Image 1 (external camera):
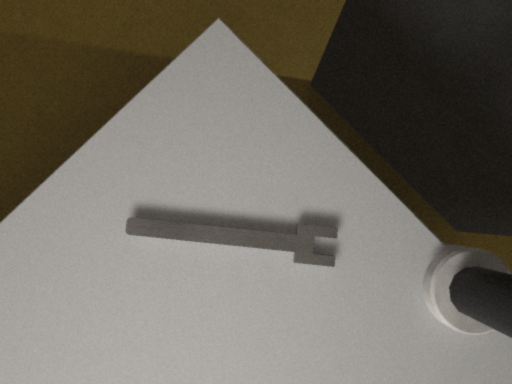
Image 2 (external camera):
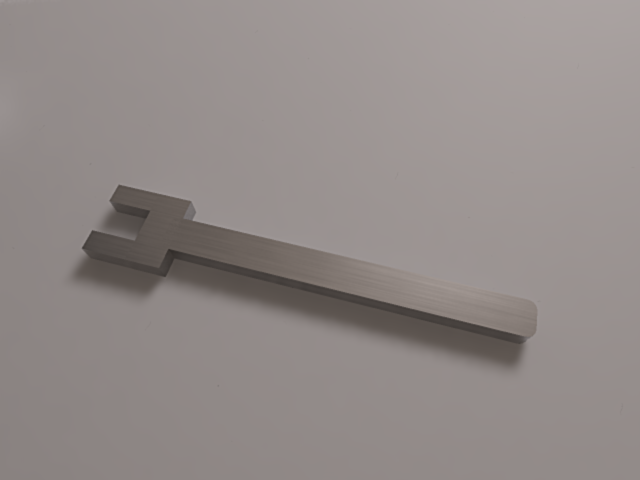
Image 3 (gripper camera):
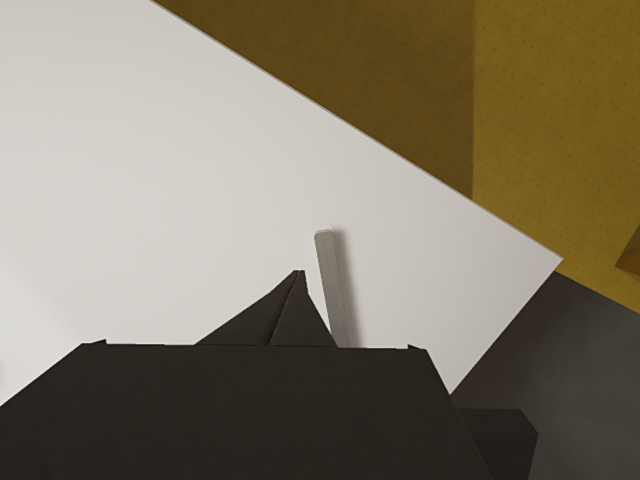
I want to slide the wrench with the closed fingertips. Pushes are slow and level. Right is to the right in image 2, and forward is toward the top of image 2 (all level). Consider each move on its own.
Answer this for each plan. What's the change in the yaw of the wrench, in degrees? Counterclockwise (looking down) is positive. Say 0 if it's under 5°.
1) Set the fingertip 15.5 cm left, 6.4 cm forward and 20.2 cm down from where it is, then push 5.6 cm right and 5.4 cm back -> -12
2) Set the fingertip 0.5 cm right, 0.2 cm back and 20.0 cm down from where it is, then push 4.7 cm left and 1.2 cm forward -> 0
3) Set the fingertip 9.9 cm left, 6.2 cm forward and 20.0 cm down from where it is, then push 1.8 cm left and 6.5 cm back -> -22
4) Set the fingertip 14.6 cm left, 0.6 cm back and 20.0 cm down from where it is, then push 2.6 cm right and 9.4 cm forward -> 30
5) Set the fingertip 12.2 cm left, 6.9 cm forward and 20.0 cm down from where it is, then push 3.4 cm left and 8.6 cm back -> -32
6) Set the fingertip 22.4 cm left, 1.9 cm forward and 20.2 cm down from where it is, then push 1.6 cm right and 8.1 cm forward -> -28
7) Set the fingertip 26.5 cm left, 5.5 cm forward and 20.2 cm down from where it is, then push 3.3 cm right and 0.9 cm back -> 0
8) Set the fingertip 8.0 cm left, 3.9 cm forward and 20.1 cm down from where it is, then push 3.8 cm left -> 0
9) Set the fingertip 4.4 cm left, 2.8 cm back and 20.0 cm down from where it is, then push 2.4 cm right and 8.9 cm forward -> 24
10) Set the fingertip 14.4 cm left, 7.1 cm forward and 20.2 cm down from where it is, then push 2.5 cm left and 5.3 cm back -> 15
